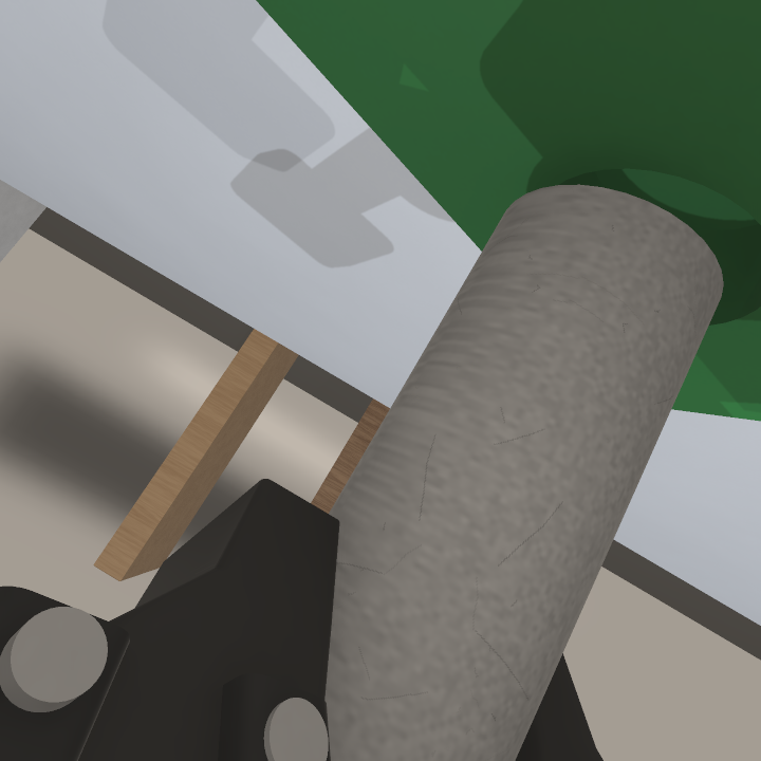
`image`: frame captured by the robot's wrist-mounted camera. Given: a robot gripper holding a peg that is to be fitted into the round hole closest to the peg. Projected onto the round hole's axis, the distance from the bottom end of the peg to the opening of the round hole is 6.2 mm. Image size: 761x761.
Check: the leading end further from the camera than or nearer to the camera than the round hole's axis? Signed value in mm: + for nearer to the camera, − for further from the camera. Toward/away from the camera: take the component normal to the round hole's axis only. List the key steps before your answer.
Leading end at (600, 266), round hole at (642, 257)
Gap along the axis ≈ 6.2 mm
Pushed straight in, it lands at (620, 228)
Its miss has a component of 19.8 px nearer to the camera
Scale that way ≈ 4.89 px/mm
Offset = 19.8 / 4.89 = 4.0 mm
Answer: 4.0
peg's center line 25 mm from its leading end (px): (512, 437)
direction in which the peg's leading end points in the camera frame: [0.50, -0.83, 0.23]
